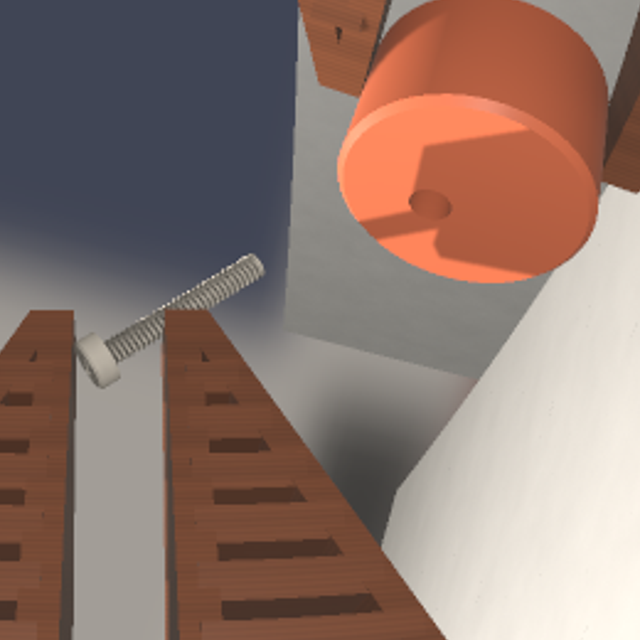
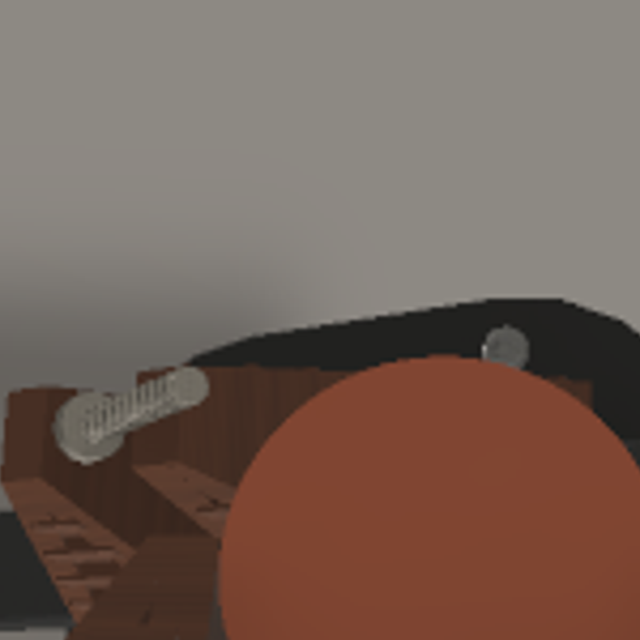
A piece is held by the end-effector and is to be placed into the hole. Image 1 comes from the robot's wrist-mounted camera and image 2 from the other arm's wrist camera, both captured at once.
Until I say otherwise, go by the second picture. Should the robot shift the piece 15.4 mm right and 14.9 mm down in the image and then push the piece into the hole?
Not yet. Tilt the piece's rear end 33 degrees right and 3 degrees down in the image, pivoting on its tip. Then make that move, and guide it straight in.
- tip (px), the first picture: (256, 264)
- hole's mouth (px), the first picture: (430, 204)
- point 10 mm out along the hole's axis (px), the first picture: (406, 284)
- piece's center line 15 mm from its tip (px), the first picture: (143, 333)
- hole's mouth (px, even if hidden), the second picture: (399, 581)
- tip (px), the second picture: (191, 385)
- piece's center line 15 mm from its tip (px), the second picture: (114, 416)
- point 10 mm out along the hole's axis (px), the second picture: (402, 602)
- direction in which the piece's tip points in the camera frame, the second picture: [0.55, -0.20, -0.81]
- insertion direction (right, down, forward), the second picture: [0.00, -0.30, -0.95]
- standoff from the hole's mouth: 3.5 mm
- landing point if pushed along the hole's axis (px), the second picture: (183, 371)
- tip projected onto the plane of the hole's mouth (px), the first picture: (267, 240)
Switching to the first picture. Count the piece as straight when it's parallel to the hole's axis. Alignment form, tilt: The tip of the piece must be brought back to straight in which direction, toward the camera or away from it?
The tip must be brought back 5° away from the camera.
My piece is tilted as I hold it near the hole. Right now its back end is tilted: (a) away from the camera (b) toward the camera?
a
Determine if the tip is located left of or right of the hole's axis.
left
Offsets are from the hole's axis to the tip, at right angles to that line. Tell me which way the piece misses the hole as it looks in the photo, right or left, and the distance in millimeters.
Left, 14.9 millimeters
